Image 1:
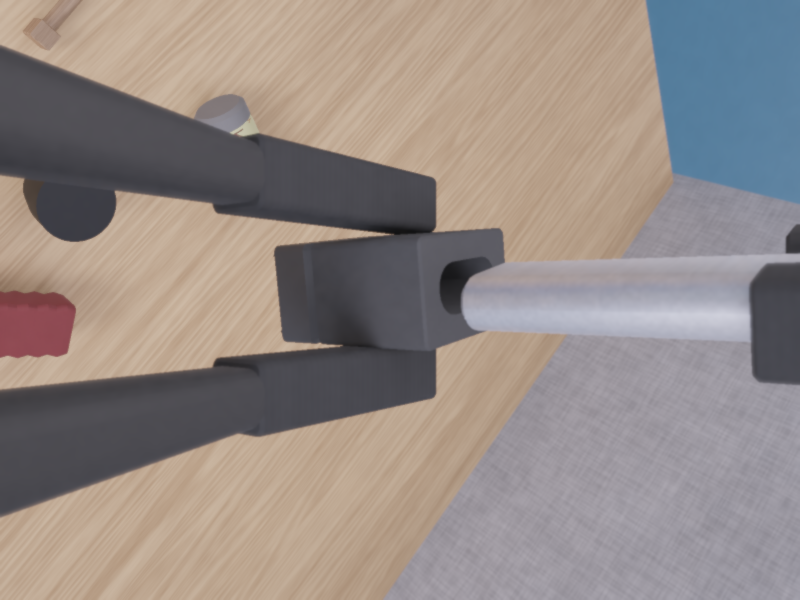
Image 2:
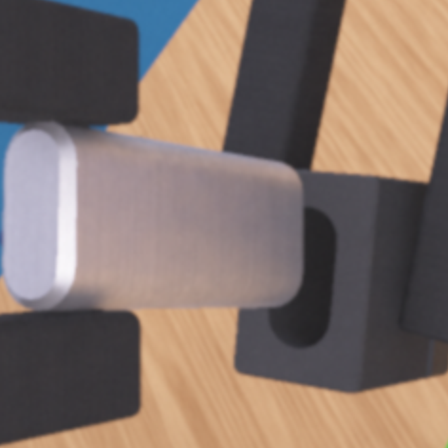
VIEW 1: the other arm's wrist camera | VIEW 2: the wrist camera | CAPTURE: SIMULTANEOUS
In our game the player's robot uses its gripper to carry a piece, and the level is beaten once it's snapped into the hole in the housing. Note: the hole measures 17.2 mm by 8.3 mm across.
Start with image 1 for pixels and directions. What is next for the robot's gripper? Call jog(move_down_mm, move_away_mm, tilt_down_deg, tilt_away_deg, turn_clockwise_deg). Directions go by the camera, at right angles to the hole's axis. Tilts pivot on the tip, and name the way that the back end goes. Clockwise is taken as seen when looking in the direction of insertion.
jog(-1.6, 4.9, 0, 1, 6)
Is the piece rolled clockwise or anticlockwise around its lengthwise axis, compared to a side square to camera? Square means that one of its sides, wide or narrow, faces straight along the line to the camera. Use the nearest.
anticlockwise
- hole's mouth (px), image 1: [468, 284]
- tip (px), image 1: [487, 294]
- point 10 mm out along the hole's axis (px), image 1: [525, 284]
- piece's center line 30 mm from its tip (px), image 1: [701, 295]
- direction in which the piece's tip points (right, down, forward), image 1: [-0.78, 0.00, 0.63]
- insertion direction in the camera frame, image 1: [-0.79, 0.00, 0.61]
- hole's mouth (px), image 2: [302, 277]
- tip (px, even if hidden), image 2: [275, 234]
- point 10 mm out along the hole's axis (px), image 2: [263, 278]
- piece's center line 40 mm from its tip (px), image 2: [79, 218]
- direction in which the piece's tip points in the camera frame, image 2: [0.59, 0.06, 0.80]
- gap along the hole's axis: 6.2 mm
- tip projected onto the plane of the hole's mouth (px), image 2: [298, 235]
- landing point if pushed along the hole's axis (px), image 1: [452, 294]
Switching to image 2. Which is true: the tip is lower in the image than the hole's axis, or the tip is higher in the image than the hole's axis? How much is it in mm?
higher, 5.1 mm
